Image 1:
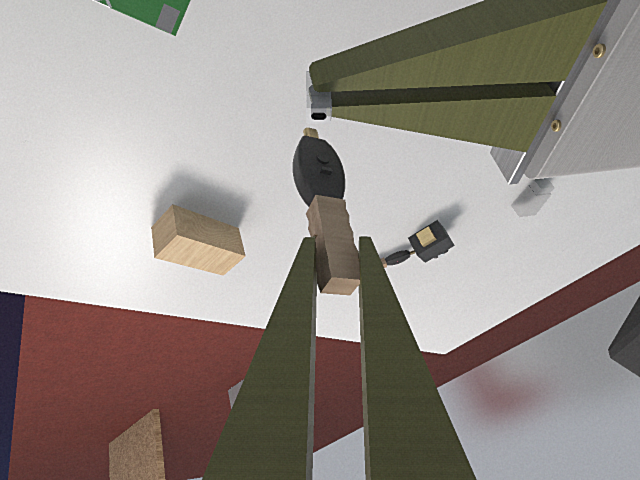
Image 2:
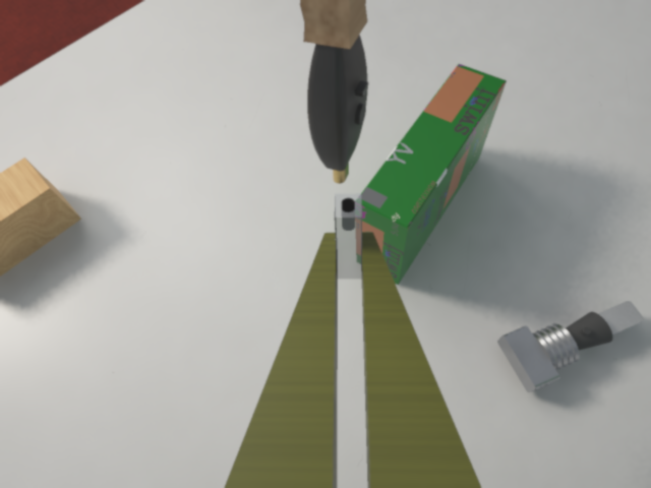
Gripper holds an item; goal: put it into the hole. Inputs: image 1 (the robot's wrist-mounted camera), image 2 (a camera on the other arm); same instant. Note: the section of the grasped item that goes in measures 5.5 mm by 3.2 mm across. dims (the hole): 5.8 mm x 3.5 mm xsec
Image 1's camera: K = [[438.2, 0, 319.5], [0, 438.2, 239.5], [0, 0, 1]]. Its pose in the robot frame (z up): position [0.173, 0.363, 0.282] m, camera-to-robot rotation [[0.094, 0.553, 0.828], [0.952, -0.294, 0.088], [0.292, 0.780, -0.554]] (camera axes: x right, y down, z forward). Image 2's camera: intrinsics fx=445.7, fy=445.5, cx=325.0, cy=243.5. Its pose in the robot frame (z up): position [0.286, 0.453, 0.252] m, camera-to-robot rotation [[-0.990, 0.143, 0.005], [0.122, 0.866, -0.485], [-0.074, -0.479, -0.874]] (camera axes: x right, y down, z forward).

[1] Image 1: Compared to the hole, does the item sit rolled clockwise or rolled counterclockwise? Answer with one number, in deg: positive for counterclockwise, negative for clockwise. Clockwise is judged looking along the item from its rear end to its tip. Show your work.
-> Across its tip, its midline runs from (303, 129) to (317, 133)
Matched to the hole, that would run from (302, 131) to (317, 130)
So it's rolled about 20° clockwise
Answer: -20
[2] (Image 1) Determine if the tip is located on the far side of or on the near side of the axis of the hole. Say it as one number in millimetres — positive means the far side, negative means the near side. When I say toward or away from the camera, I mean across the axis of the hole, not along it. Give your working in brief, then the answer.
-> Image 1: tip at (310, 131), hole at (318, 116)
Image 2: tip at (341, 176), hole at (348, 205)
Let g be the gap along the axis, d the offset away from image 1's camera, and s the offset to the right in image 1
s ≈ -3.2 mm
In image 1 it looks 5.1 mm out along the axis: 0.61 g + 0.79 d + 0.01 s = 5.1
In image 2 it looks 7.1 mm out along the axis: 0.76 g - 0.02 d - 0.65 s = 7.1
Solving: g = 6.6 mm, d = 1.4 mm
Answer: 1.4
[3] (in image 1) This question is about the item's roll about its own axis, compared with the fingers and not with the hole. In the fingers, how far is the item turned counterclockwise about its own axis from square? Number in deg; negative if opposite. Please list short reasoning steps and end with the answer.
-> Across its tip, its midline runs from (303, 129) to (317, 133)
Square in the fingers, that would run from (302, 132) to (317, 130)
So it's rolled about 24° clockwise
Answer: -24
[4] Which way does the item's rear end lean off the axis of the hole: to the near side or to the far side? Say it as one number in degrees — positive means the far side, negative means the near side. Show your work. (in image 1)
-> If it were straight, the item would be seen about 39° from end-on
It's seen about 40° from end-on
Its rear end leans 40 - 39 = 1° to the far side, so its tip points to the near side
Answer: 1
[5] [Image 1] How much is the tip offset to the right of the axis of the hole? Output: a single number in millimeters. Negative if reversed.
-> -3.2
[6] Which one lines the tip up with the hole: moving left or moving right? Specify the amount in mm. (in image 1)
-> Right, 3.2 mm
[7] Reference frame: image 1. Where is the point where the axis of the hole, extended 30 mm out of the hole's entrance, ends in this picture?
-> (320, 174)
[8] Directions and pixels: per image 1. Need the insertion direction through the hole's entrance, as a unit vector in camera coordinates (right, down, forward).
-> [-0.02, -0.80, 0.60]
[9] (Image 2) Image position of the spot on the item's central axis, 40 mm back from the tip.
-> (335, 10)
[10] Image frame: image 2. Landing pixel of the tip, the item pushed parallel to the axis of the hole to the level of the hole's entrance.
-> (341, 197)
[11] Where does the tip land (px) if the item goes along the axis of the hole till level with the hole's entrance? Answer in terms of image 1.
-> (310, 119)
